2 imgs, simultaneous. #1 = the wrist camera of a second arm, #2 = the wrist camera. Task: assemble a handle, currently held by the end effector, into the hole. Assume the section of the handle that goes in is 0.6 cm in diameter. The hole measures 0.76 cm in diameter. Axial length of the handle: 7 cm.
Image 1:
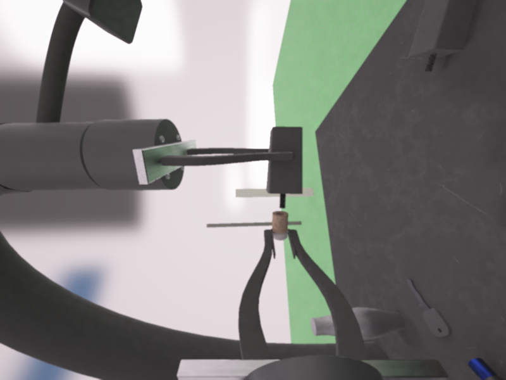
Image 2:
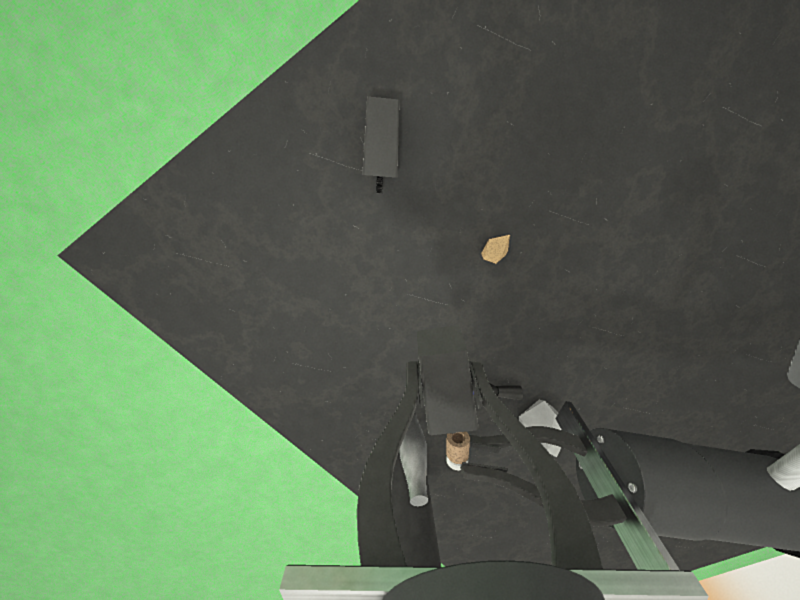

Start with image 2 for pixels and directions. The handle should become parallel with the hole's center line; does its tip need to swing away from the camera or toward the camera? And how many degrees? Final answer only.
0.0°
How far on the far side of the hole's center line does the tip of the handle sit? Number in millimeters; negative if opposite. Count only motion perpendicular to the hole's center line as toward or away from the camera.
+1.6
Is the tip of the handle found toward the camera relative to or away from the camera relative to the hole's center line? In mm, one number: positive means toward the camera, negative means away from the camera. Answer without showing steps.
-1.6
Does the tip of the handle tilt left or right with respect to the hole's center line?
Right
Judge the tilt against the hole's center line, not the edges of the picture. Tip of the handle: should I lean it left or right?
Left.
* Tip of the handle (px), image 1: (282, 207)
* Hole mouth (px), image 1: (280, 213)
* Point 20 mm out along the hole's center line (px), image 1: (280, 192)
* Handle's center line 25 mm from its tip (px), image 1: (283, 180)
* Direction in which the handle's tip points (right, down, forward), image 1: [-0.02, 0.99, 0.12]
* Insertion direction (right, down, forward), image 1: [0.00, 0.97, 0.24]
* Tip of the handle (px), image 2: (452, 430)
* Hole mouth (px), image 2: (458, 437)
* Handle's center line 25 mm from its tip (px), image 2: (448, 401)
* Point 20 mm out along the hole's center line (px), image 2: (459, 415)
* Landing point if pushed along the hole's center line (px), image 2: (452, 434)
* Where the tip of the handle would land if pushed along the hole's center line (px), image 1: (282, 212)
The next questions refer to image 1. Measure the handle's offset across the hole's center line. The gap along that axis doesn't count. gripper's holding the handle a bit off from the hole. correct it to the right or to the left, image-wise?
to the left
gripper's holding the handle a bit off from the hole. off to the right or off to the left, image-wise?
to the right
